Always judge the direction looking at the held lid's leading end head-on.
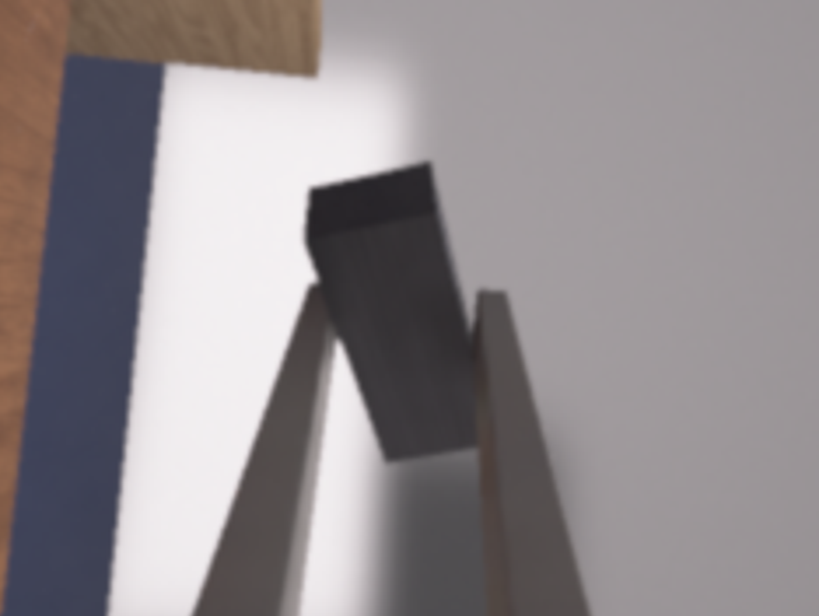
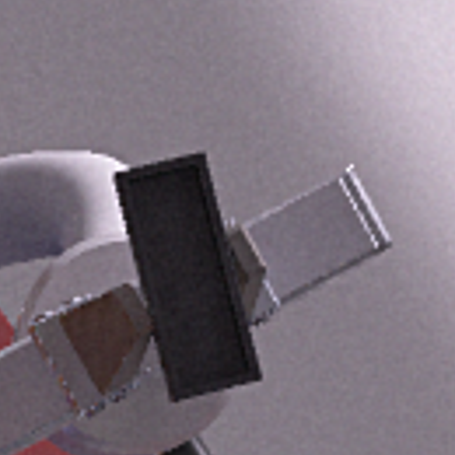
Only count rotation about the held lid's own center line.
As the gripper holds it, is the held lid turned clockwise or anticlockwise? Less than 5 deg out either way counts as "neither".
Clockwise

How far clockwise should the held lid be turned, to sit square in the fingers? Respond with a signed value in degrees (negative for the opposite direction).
-14.3
